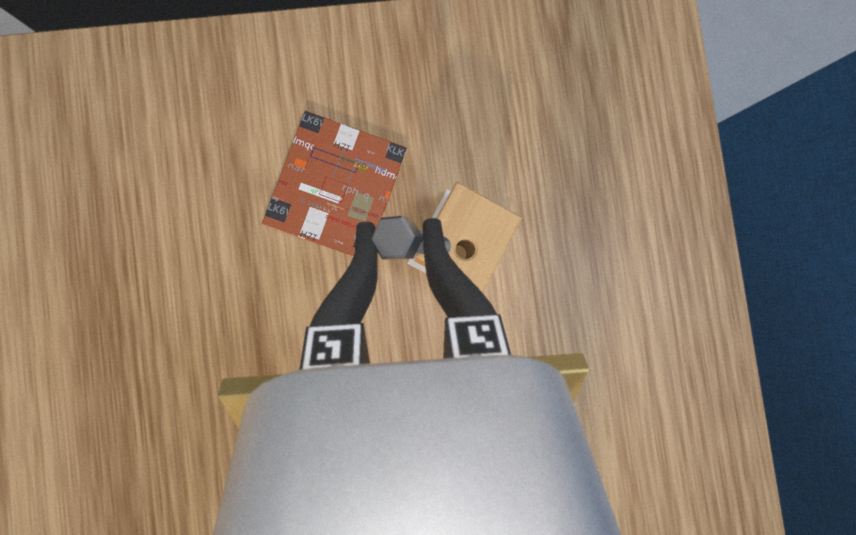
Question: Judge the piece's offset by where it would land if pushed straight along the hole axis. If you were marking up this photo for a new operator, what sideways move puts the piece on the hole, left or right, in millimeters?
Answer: Right, 14.7 mm
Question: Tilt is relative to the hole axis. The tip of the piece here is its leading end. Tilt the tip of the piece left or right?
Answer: Left
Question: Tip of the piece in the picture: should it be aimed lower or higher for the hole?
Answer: lower
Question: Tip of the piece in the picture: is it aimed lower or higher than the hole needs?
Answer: higher
